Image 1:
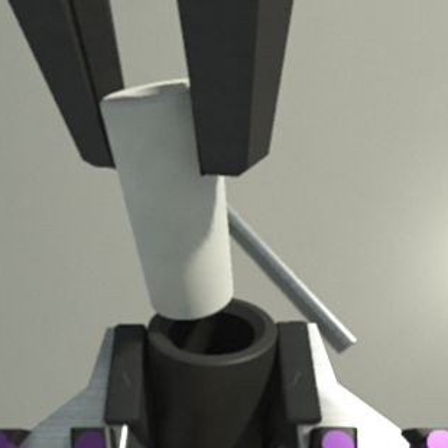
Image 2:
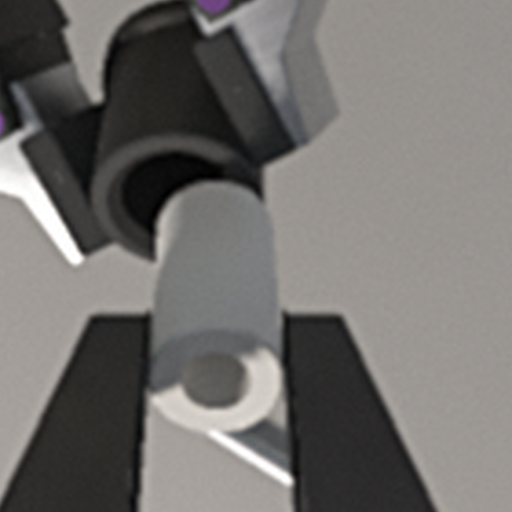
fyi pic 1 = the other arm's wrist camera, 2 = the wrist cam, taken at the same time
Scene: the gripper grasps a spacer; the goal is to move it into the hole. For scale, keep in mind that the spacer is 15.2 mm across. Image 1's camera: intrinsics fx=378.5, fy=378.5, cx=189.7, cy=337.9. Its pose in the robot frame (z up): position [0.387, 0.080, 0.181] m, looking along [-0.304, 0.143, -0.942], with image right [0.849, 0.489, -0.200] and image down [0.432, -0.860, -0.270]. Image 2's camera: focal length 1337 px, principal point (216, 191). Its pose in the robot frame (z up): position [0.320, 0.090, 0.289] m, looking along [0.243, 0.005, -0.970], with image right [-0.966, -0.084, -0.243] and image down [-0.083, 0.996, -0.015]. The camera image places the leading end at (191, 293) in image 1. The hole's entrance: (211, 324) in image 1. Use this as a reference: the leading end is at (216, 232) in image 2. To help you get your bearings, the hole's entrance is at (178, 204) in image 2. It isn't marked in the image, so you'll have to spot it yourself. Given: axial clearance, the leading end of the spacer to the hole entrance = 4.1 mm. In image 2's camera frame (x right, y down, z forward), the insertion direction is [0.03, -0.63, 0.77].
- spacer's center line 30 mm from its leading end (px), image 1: (159, 104)
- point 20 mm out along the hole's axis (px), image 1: (213, 210)
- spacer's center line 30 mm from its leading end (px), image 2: (216, 372)
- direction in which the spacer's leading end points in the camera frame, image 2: [0.00, -0.50, 0.87]
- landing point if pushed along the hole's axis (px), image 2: (217, 212)
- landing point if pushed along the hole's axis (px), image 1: (191, 313)
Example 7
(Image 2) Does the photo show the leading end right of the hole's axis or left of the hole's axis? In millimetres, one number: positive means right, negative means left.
5.3
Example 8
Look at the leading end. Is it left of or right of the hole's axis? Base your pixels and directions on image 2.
right
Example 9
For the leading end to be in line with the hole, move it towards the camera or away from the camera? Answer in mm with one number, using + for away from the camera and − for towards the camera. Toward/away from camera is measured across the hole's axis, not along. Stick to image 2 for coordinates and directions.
-0.9
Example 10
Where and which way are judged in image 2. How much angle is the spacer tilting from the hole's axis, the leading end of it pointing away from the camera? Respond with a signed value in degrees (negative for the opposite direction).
9.8
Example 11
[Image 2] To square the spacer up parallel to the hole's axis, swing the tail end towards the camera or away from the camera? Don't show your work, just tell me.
away
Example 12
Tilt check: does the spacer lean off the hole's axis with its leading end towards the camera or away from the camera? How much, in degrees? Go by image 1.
away, 7.1°
